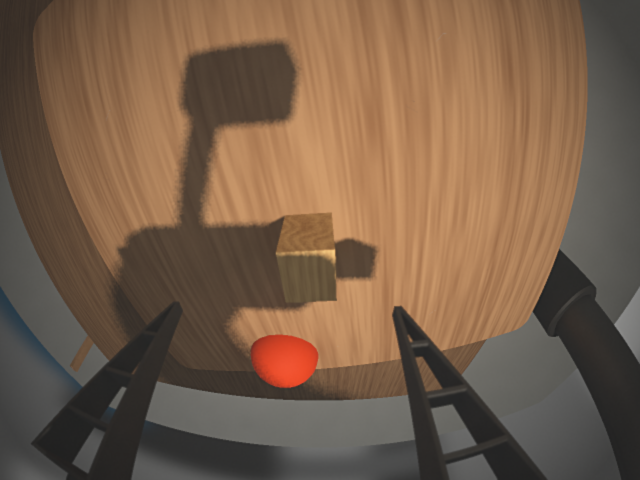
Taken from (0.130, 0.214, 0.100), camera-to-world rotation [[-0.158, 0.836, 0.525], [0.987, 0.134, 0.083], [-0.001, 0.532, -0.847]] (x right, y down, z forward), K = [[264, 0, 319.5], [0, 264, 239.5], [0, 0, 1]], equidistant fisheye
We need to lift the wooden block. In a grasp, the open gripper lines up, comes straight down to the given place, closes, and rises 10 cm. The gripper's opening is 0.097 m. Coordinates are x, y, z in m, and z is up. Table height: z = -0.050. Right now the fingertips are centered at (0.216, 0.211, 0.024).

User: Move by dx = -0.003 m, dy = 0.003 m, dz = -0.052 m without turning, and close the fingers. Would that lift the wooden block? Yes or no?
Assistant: Yes

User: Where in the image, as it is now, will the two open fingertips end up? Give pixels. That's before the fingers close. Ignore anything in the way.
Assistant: (218, 243) and (380, 242)
